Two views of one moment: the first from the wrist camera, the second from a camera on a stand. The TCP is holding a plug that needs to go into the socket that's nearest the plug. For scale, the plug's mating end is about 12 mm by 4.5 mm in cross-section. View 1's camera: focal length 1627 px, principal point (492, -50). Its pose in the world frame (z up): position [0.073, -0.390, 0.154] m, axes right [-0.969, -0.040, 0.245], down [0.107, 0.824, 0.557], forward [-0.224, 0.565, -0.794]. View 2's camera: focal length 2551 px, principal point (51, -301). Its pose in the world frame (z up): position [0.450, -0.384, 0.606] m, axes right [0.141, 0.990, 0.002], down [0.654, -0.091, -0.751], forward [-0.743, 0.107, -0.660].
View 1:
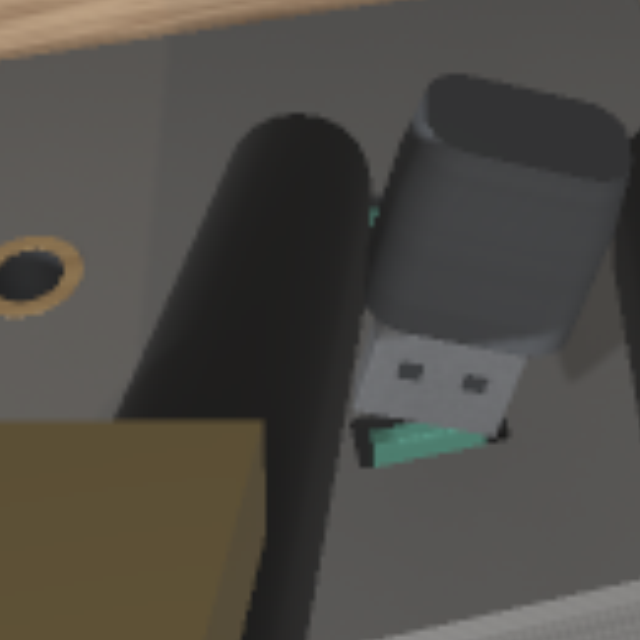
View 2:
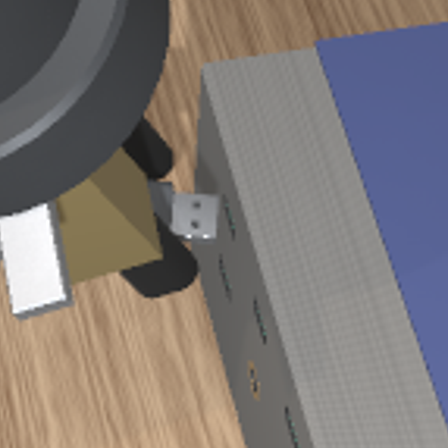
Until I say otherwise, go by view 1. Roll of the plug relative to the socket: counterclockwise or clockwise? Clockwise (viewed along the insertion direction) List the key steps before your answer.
Across its tip, its midline runs from (353, 391) to (495, 418)
Matched to the socket, that would run from (355, 405) to (493, 404)
So it's rolled about 14° clockwise
Answer: clockwise
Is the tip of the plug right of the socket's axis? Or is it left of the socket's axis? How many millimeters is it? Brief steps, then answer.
Tip at (425, 404), socket at (429, 429)
Gap along the axis ≈ 3.3 mm
Pushed straight in, it lands at (426, 430)
Its miss has a component of 3.8 px left
Scale that way ≈ 12.02 px/mm
Offset = 3.8 / 12.02 = 0.3 mm
Answer: 0.3 mm left
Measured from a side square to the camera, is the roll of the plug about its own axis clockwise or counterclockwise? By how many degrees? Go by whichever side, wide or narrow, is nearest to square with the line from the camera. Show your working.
Across its tip, its midline runs from (353, 391) to (495, 418)
Square to the camera, that would run from (357, 378) to (493, 431)
So it's rolled about 14° counterclockwise
Answer: 14° counterclockwise
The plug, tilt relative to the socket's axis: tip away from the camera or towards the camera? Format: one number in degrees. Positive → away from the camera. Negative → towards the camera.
-2
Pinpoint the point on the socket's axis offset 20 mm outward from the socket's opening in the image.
(423, 258)
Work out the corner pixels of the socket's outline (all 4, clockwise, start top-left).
(348, 419), (496, 389), (512, 438), (360, 470)
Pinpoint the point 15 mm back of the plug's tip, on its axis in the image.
(474, 273)
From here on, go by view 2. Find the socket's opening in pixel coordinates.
(229, 217)
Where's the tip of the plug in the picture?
(217, 220)
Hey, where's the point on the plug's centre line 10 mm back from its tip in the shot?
(178, 216)
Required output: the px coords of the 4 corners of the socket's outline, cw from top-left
(224, 191), (235, 231), (234, 243), (223, 204)
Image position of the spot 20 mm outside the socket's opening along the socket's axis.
(154, 229)
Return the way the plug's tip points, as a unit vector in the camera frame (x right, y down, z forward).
[0.99, 0.08, -0.07]
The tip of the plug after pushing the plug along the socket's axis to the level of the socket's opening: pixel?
(229, 218)
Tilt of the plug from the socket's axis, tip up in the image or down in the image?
down
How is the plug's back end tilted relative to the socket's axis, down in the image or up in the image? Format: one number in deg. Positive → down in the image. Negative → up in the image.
-14
